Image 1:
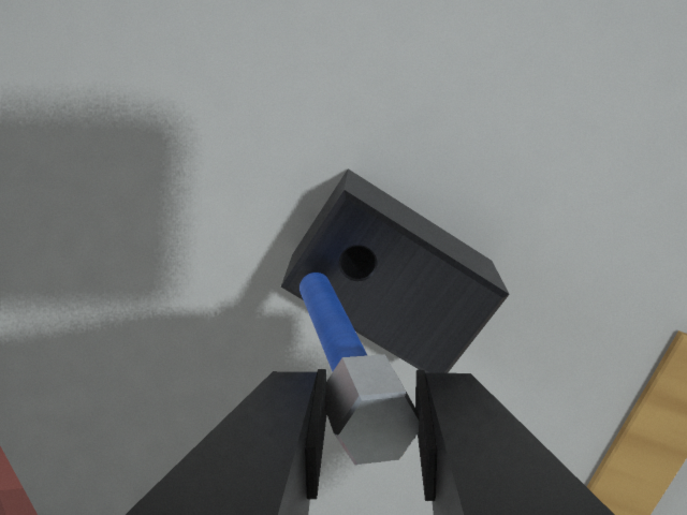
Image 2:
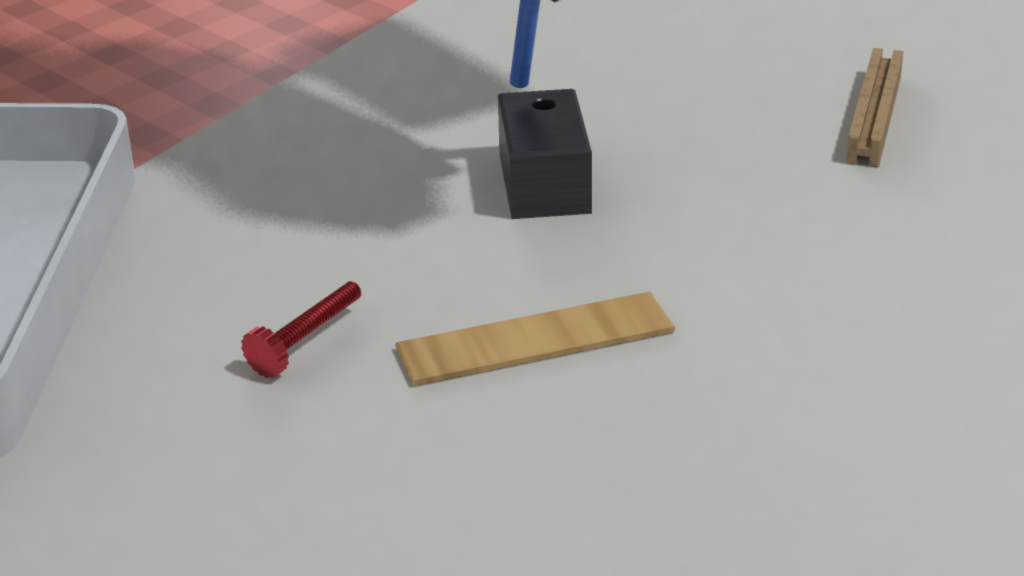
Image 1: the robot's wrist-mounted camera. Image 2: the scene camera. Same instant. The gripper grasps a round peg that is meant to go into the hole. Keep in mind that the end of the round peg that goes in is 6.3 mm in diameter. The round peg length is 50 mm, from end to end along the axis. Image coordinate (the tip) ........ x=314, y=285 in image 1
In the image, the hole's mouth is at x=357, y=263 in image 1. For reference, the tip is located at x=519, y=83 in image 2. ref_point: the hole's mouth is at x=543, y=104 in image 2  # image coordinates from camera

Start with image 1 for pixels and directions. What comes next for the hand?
Swing the round peg's back end 16° to the left, pivoting on its tip. Shift the round peg 8.3 mm to the right and 4.3 mm nearer to the camera. Then slide it straight in.
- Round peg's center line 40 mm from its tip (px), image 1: x=363, y=392
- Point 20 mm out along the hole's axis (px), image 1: x=355, y=299
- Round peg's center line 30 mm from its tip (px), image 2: x=528, y=10
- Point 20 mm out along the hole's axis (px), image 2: x=543, y=48
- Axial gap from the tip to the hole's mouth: 5.2 mm
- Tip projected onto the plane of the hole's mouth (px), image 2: x=519, y=97
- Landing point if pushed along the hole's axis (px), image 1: x=316, y=276
